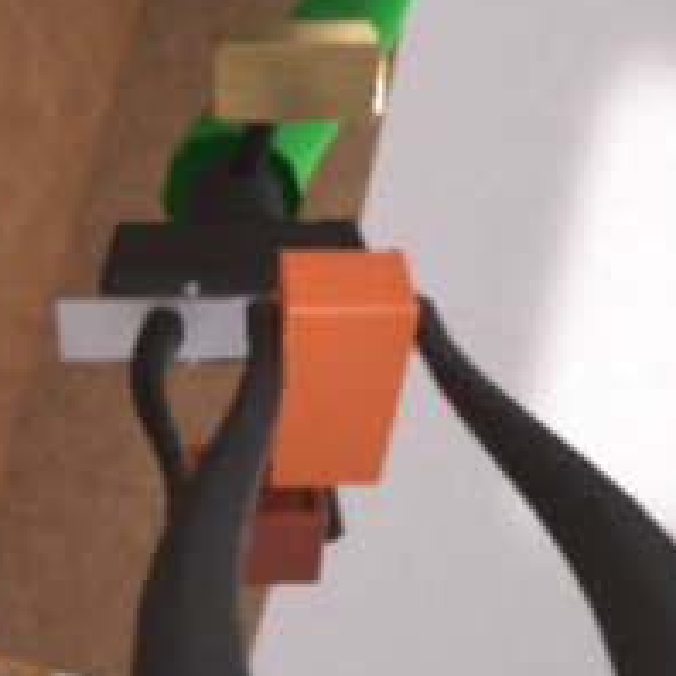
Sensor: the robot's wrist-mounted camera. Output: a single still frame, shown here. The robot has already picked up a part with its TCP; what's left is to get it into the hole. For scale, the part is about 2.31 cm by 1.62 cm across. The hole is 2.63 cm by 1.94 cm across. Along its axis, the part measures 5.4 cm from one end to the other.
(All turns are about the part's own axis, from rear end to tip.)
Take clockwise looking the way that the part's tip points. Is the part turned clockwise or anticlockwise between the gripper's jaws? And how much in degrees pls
0 degrees

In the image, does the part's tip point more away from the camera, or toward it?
away
